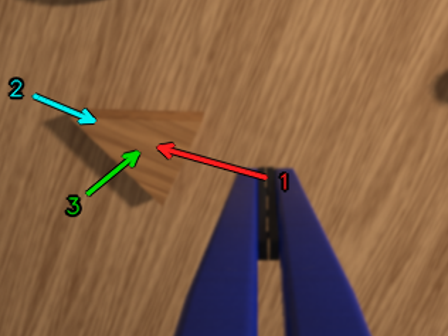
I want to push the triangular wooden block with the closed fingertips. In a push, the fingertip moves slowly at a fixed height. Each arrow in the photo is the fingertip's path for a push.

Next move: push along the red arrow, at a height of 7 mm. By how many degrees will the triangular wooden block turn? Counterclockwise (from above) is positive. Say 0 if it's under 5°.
0
